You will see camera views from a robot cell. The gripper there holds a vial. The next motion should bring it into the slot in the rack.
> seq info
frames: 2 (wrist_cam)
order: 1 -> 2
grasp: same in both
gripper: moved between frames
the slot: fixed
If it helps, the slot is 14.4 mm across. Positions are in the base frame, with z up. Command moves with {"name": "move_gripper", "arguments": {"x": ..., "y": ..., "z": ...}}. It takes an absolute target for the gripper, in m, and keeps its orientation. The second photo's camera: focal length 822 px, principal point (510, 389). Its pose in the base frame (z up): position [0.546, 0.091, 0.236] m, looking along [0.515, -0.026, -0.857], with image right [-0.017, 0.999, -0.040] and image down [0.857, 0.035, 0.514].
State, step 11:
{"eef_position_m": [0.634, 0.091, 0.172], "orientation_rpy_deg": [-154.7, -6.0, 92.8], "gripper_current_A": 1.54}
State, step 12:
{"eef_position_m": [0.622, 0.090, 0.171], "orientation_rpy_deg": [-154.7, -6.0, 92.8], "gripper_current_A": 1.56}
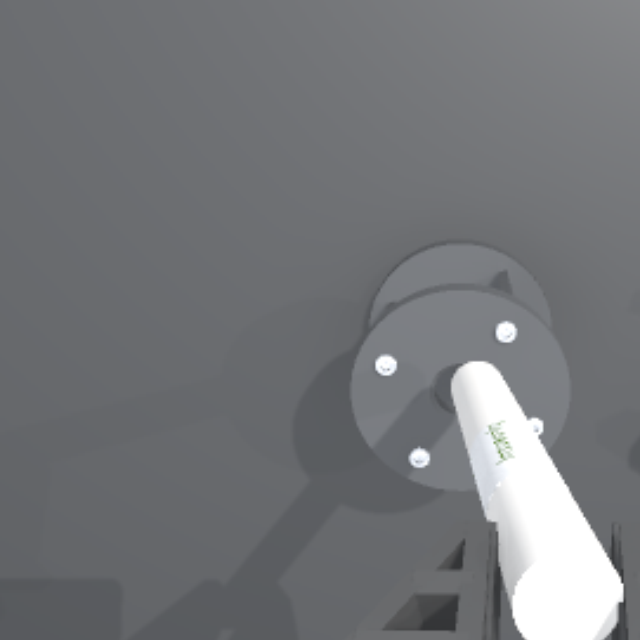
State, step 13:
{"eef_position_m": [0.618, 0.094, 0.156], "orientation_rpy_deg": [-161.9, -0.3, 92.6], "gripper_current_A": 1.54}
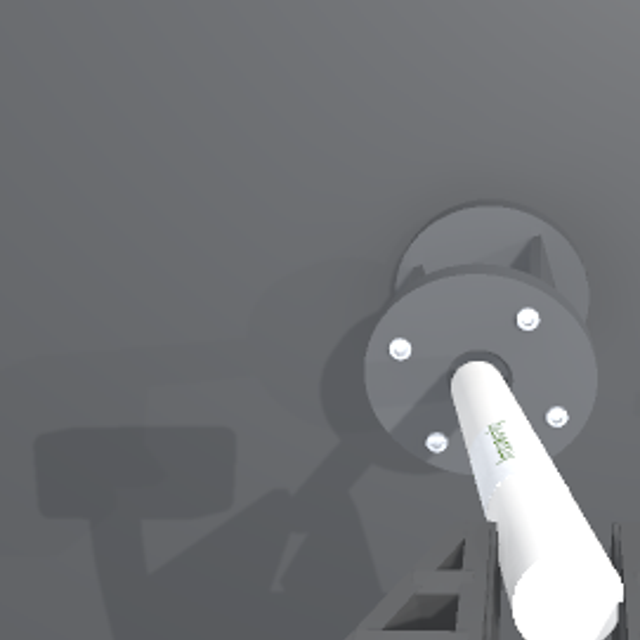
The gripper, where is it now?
[0.618, 0.094, 0.156]

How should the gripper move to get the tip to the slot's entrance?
{"name": "move_gripper", "arguments": {"x": 0.622, "y": 0.094, "z": 0.146}}

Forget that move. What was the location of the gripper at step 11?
[0.634, 0.091, 0.172]

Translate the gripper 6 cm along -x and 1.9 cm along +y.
{"name": "move_gripper", "arguments": {"x": 0.558, "y": 0.113, "z": 0.156}}
